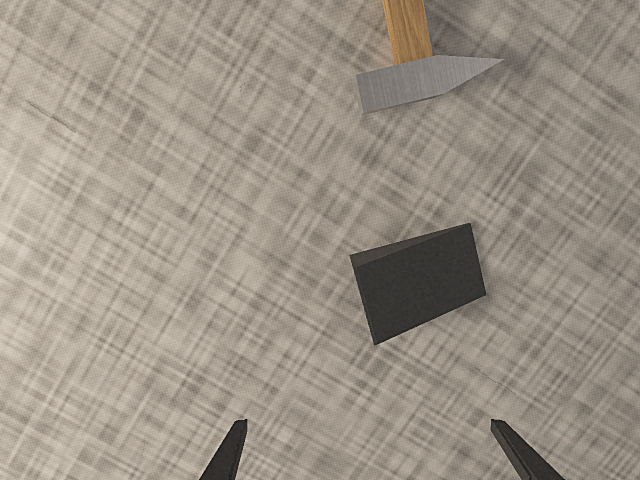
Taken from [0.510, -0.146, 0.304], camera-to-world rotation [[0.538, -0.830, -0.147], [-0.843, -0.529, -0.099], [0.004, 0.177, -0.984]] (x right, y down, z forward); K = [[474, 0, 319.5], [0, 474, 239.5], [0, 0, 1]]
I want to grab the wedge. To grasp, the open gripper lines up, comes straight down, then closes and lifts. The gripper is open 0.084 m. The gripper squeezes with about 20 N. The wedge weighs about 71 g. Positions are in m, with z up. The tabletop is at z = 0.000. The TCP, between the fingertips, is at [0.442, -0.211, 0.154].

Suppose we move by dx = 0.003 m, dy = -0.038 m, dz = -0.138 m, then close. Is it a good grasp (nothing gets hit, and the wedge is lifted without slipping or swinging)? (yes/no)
no
